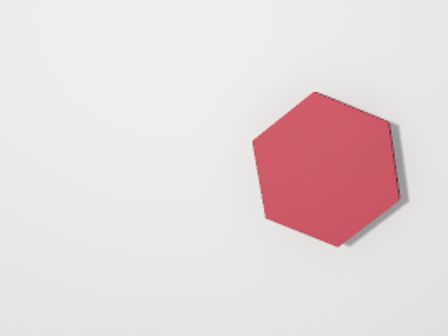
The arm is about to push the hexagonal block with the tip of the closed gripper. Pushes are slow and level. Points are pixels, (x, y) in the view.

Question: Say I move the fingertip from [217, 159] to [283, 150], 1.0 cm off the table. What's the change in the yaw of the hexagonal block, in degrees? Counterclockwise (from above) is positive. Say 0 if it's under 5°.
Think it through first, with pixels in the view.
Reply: In the view, it goes mostly right.
The center of mass is at [328, 169].
The push's line passes above the center of mass.
Pushing right, above the center of mass, turns it clockwise.
Answer: -11
